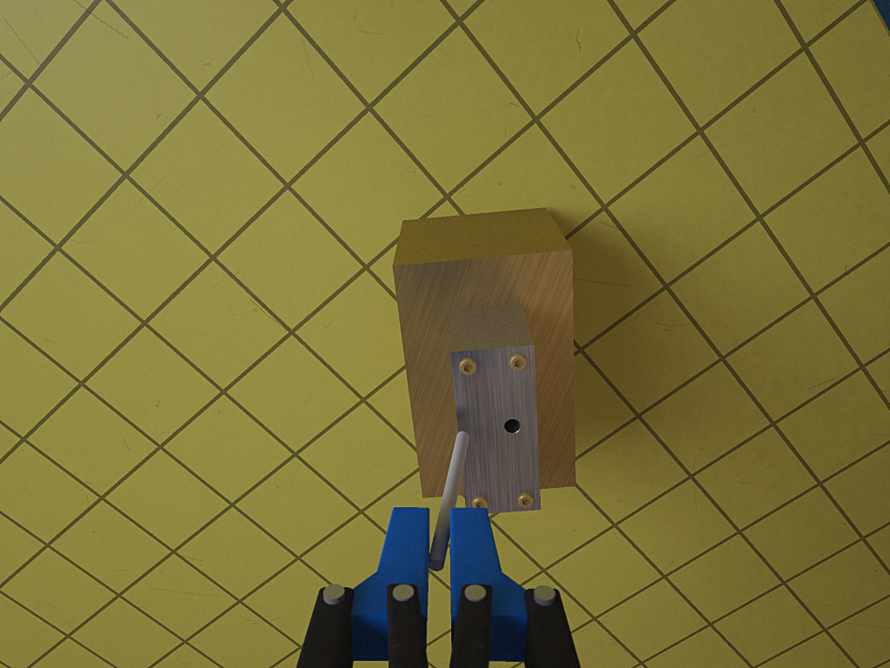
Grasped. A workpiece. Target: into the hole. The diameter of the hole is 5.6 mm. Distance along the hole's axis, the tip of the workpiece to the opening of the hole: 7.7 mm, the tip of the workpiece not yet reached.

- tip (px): (463, 436)
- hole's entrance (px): (512, 426)
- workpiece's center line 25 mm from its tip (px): (453, 480)
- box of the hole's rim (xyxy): [504, 419, 520, 433]
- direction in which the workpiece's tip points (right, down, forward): [0.14, -0.40, 0.91]
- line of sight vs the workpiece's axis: 33 deg
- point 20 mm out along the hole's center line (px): (518, 459)
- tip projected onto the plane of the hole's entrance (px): (462, 424)
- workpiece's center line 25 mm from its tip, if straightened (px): (465, 481)

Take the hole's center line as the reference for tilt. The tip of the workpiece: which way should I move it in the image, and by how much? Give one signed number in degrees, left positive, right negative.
8°

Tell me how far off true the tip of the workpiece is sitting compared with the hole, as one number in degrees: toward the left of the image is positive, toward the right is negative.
-8°

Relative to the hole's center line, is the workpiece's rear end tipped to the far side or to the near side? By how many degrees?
near side, 1 deg

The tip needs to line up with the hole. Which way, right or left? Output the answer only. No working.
right

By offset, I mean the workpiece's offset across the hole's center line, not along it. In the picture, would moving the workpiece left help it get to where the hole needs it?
No

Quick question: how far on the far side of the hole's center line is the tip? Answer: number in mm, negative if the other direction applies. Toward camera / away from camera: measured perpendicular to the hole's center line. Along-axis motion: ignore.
-3.0

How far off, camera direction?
3.0 mm too close to the camera.
